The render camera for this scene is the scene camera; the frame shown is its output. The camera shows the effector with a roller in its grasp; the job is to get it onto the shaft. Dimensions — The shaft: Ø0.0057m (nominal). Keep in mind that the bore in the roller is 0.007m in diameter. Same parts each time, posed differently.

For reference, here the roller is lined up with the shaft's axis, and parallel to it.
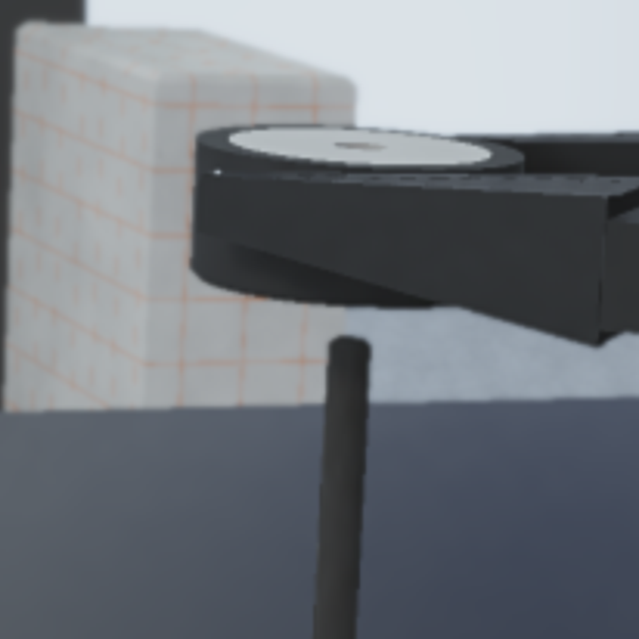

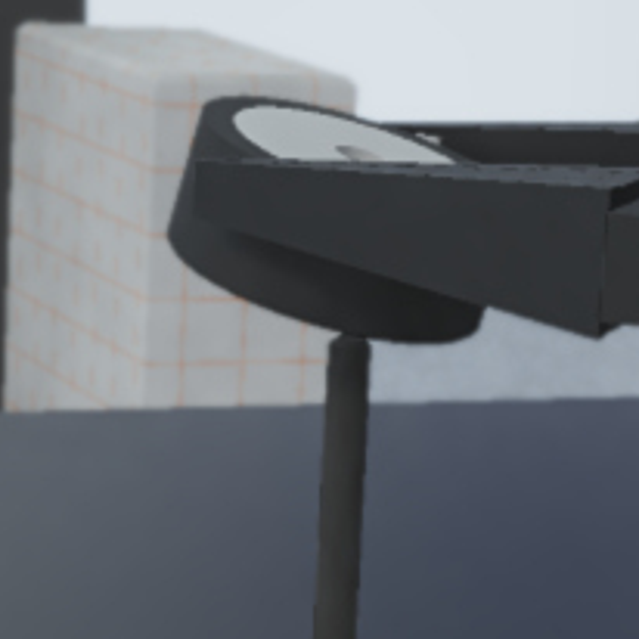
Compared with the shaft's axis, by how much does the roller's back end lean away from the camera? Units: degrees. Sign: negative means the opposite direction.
-7

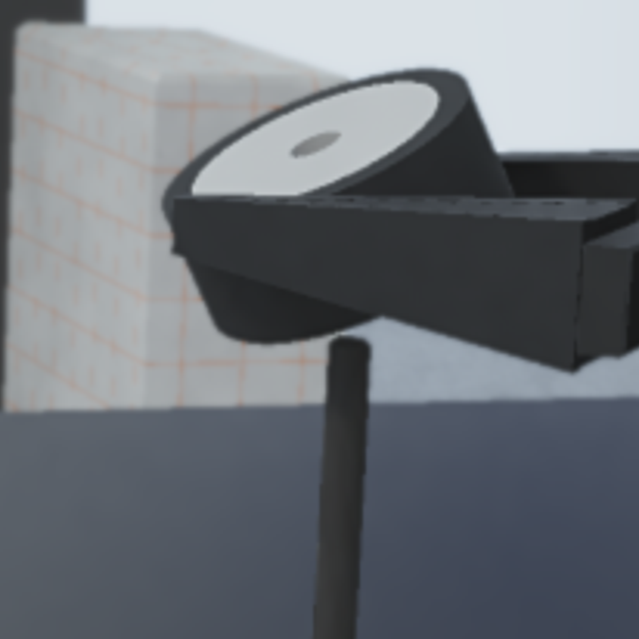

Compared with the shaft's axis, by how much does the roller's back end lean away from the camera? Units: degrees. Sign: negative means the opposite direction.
-13

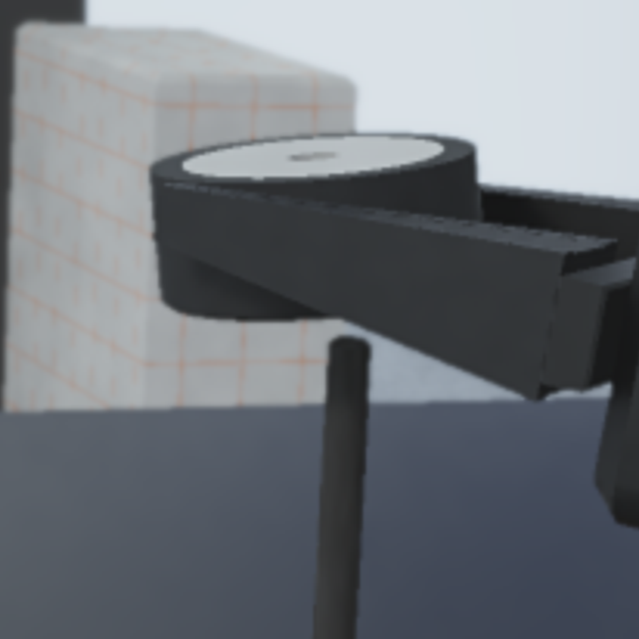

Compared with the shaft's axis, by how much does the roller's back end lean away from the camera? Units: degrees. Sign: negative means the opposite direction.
-1
